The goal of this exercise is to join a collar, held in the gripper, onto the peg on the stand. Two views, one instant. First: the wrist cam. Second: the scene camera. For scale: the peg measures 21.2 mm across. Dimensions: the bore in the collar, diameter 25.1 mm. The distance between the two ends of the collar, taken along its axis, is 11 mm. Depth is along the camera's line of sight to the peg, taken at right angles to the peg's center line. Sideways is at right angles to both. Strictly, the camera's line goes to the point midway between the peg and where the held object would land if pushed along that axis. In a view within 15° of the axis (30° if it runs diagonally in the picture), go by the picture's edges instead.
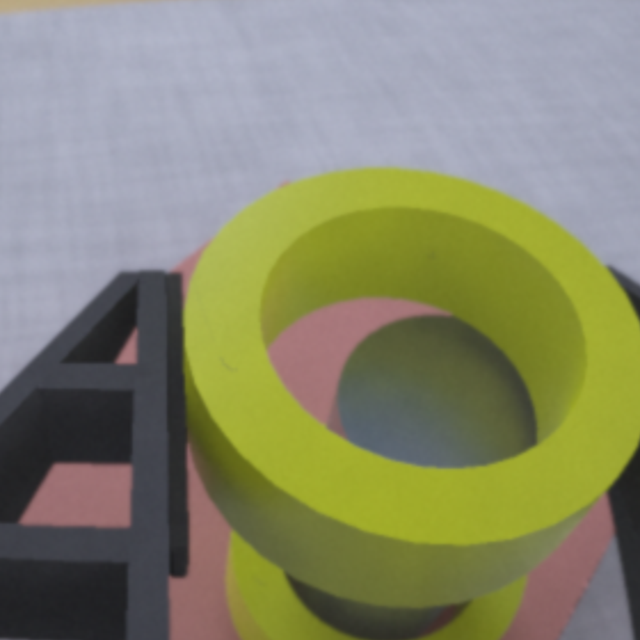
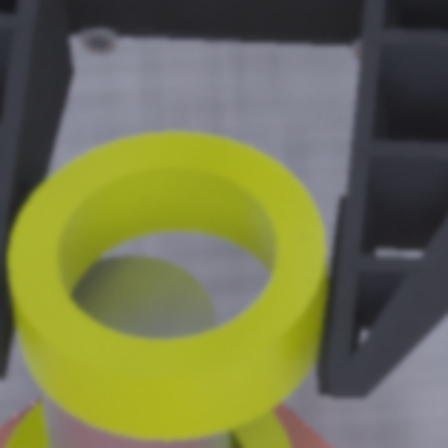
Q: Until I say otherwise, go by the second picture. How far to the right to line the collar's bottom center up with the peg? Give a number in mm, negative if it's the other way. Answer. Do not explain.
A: -5.8
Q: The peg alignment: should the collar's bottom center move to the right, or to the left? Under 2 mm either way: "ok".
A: left
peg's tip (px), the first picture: (454, 404)
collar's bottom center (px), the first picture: (397, 408)
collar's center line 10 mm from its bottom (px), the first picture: (424, 333)
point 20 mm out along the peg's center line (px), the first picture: (527, 240)
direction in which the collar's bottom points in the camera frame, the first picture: [-0.01, 0.75, 0.67]
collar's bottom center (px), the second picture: (173, 316)
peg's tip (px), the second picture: (124, 326)
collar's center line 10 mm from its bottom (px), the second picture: (167, 260)
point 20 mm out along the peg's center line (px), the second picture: (109, 213)
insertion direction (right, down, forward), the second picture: [0.07, 0.67, 0.74]
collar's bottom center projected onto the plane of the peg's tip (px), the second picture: (174, 323)
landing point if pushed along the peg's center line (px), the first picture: (394, 416)
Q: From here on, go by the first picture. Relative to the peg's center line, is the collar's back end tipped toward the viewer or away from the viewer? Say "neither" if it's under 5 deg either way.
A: neither
